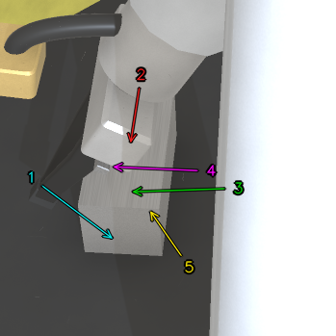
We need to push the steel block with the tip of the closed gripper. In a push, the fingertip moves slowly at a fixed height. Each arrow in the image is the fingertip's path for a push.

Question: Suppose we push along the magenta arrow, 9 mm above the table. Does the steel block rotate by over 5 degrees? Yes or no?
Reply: Yes
